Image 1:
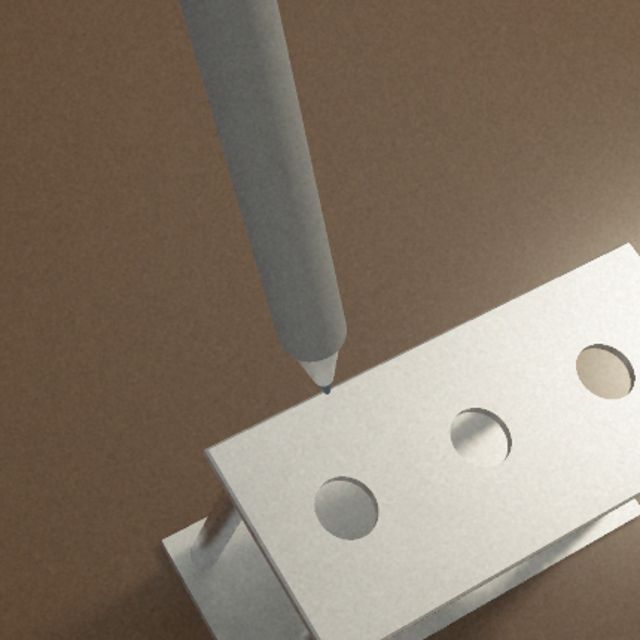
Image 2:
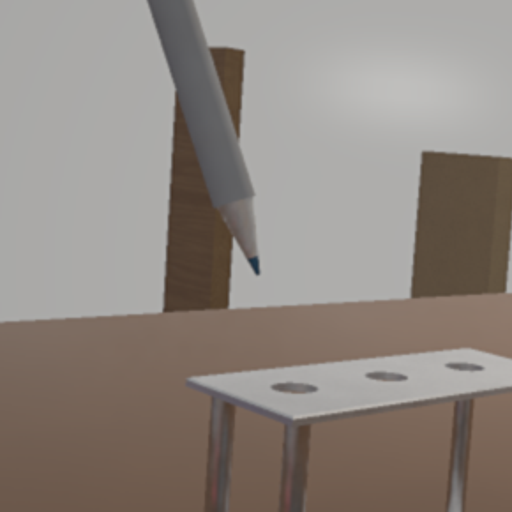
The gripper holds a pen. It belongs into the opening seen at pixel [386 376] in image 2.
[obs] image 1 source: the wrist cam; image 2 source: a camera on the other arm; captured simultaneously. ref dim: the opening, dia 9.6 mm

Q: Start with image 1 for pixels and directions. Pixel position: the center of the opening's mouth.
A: (480, 437)
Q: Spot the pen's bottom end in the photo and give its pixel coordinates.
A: (327, 391)
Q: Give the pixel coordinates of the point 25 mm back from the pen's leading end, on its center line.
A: (302, 292)
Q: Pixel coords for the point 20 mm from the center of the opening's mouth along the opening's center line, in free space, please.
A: (529, 384)
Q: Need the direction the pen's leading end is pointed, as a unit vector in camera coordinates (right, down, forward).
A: [0.25, 0.57, 0.78]
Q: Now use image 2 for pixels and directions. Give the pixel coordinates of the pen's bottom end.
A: (258, 275)
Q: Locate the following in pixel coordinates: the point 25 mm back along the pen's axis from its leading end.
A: (220, 158)
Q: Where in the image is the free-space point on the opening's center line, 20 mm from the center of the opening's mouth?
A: (393, 286)
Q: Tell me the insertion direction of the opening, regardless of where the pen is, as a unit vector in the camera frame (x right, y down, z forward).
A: [-0.08, 0.99, 0.09]
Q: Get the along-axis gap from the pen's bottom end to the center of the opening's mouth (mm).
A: 21.4
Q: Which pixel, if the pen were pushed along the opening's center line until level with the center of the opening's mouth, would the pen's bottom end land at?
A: (251, 377)
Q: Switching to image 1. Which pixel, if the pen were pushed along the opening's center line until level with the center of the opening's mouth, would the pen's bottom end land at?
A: (291, 448)
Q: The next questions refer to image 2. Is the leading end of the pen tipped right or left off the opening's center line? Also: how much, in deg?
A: 21.2 degrees right
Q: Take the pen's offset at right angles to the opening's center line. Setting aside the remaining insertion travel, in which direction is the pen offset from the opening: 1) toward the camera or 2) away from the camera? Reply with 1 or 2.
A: 1
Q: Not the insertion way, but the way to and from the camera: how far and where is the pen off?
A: 8.4 mm too close to the camera
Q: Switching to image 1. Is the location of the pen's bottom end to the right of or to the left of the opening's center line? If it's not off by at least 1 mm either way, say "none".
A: Left
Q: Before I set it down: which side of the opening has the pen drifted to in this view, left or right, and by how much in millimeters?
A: Left, 29.4 millimeters
